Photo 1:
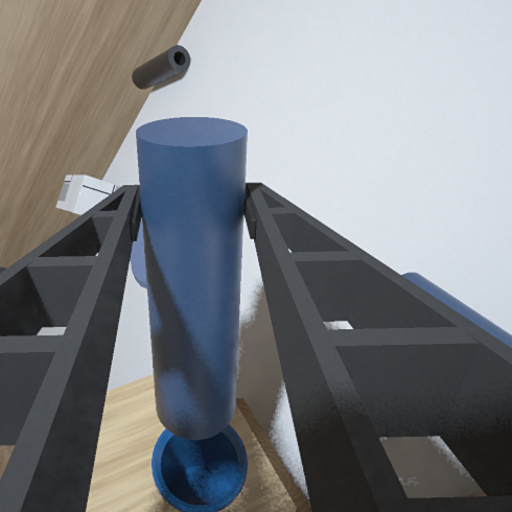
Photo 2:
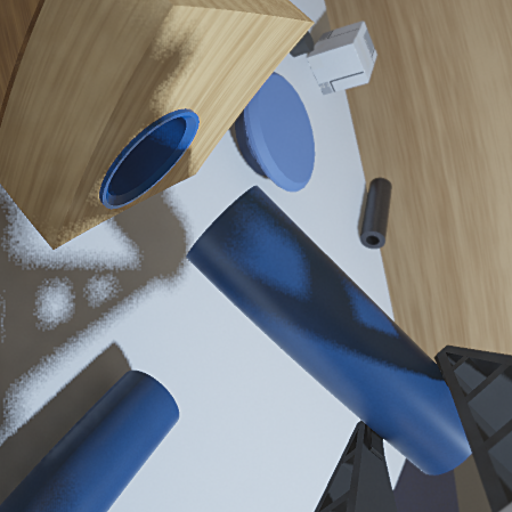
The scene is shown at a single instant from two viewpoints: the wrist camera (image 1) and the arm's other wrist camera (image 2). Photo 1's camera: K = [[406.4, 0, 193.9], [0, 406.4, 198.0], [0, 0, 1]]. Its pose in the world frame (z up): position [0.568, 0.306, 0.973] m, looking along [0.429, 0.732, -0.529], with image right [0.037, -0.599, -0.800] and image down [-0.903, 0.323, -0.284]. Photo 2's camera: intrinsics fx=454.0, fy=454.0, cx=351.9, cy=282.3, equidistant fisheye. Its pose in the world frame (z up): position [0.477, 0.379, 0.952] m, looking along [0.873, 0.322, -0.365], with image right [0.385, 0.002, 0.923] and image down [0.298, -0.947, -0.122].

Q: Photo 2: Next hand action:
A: Tilt the gripped round peg's tail end 2.4 deg to the near side, pivoting on its tip. Shift the gripped round peg 2.2 mm toward the bottom of the picture and 4.1 mm to the near side. Then guide it straight in.
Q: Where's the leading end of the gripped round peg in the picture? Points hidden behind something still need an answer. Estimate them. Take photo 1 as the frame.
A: (195, 401)
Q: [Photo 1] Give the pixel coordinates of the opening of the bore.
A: (199, 458)
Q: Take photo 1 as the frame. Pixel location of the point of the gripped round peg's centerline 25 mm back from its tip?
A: (194, 348)
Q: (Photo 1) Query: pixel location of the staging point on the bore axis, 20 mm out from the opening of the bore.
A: (198, 424)
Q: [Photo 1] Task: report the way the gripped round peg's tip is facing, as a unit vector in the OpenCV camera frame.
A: [0.01, 0.91, 0.42]
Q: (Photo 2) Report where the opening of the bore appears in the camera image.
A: (152, 161)
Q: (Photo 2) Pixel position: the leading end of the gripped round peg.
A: (221, 221)
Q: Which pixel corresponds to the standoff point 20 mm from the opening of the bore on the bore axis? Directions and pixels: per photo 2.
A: (199, 210)
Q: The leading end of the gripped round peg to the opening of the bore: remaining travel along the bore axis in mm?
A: 25.8 mm
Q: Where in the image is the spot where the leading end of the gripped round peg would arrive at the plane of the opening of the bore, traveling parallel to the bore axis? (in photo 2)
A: (161, 159)
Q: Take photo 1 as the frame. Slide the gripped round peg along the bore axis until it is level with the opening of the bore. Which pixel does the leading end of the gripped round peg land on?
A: (196, 446)
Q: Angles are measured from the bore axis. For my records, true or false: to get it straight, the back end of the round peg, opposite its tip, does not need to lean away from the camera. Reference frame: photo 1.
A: True
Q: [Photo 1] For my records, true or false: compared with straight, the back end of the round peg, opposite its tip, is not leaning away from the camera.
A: False
